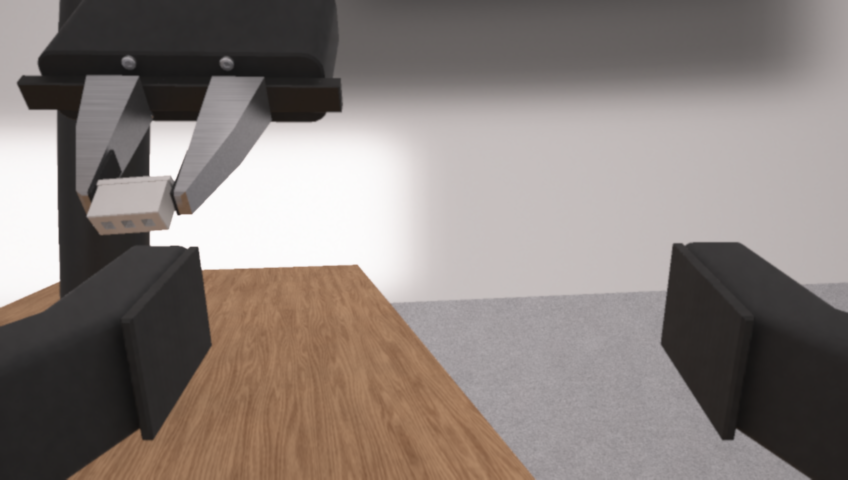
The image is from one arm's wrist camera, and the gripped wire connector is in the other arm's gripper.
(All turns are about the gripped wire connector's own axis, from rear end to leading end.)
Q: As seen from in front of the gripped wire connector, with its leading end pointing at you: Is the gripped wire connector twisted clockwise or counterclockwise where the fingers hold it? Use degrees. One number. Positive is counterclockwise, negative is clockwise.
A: 6
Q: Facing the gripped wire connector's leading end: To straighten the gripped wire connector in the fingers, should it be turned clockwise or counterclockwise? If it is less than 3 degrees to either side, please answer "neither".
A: clockwise
